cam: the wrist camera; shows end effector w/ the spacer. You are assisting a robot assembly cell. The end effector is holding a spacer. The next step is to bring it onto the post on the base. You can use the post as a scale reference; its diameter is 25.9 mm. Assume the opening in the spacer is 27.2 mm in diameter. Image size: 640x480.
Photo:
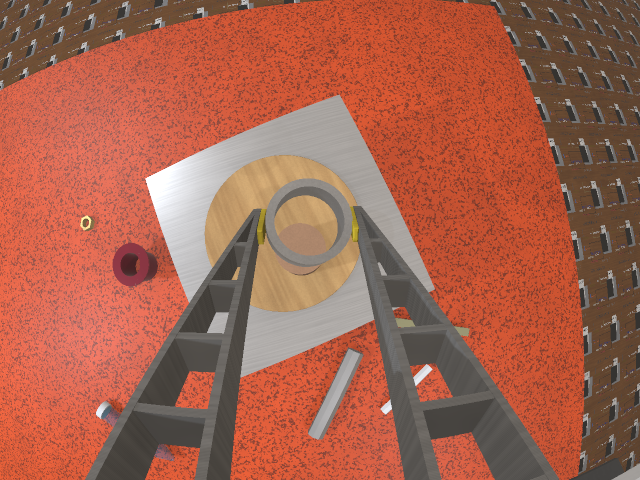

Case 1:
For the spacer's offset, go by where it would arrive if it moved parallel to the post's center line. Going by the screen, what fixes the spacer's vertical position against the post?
Bring it lower
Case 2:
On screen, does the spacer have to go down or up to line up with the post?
Down
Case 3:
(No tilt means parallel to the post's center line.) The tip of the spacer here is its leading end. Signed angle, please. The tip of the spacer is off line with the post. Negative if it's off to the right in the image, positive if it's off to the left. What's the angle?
7°
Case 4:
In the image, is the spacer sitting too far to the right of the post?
Yes
